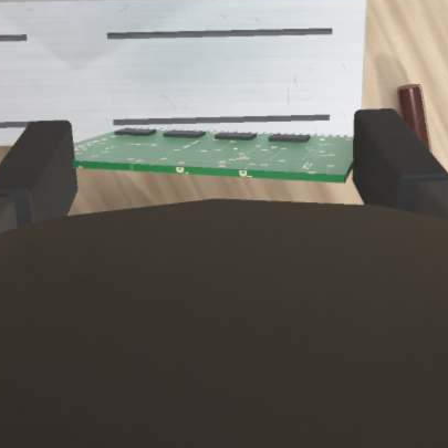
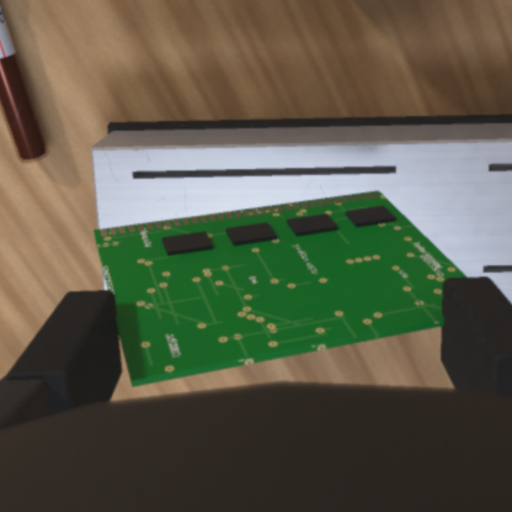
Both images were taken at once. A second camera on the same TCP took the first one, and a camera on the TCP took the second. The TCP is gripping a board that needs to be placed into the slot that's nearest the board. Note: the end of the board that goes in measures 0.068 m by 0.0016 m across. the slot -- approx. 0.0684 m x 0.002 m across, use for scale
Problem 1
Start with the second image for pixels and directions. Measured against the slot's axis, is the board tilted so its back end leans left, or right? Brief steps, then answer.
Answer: Leading end at (243, 211)
50 mm back along its center line: (319, 331)
If it were straight, that would be at (233, 281)
The difference has a component of 85.5 px right
At about 5.74 px/mm, that's 85.5 / 5.74 = 14.9 mm
Its back end leans asin(14.9 / 50) = 17° that way, so its leading end points left
=> right
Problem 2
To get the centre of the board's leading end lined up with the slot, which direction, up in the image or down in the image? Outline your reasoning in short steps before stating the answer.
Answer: Leading end at (243, 211), slot at (264, 172)
Gap along the axis ≈ 24.5 mm
Pushed straight in, it lands at (246, 189)
Its miss has a component of 16.9 px down in the image
Scale that way ≈ 3.79 px/mm
Offset = 16.9 / 3.79 = 4.5 mm
=> up
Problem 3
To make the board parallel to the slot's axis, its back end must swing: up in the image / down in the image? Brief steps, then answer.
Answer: Leading end at (243, 211)
50 mm back along its center line: (319, 331)
If it were straight, that would be at (233, 281)
The difference has a component of 57.1 px down in the image
At about 5.4 px/mm, that's 57.1 / 5.4 = 10.6 mm
Its back end leans asin(10.6 / 50) = 12° that way, so its leading end points up in the image
=> up
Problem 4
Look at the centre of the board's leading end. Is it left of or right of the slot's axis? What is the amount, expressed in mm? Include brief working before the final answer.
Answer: Leading end at (243, 211), slot at (264, 172)
Gap along the axis ≈ 24.5 mm
Pushed straight in, it lands at (246, 189)
Its miss has a component of 18.6 px left
Scale that way ≈ 3.85 px/mm
Offset = 18.6 / 3.85 = 4.8 mm
=> left, 4.8 mm
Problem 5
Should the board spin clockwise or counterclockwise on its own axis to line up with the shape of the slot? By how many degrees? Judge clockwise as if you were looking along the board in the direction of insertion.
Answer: clockwise, 1°
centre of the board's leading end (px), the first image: (241, 134)
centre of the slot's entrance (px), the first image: (221, 119)
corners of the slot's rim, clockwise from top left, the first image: (115, 119), (327, 114), (326, 120), (115, 125)
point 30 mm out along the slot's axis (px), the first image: (224, 156)
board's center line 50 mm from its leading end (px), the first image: (181, 165)
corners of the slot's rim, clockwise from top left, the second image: (135, 171), (392, 165), (392, 173), (136, 178)
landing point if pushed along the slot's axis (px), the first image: (237, 106)
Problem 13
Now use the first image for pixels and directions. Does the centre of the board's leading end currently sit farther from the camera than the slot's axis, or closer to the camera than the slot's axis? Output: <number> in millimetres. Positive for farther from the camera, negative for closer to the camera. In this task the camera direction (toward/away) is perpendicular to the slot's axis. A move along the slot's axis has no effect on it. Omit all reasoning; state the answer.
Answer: -3.9
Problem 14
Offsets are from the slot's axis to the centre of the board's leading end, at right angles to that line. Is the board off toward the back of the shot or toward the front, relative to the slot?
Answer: Toward the front
